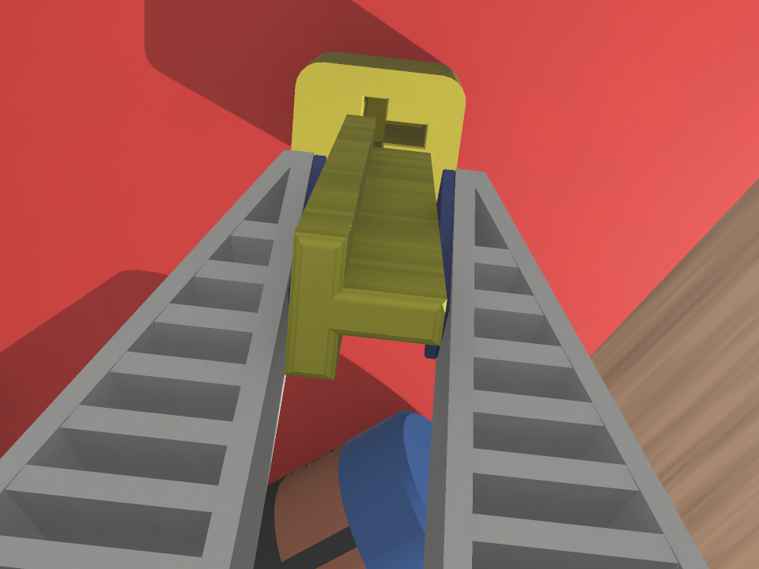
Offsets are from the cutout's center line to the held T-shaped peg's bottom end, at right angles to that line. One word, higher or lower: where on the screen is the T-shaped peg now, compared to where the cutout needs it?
higher
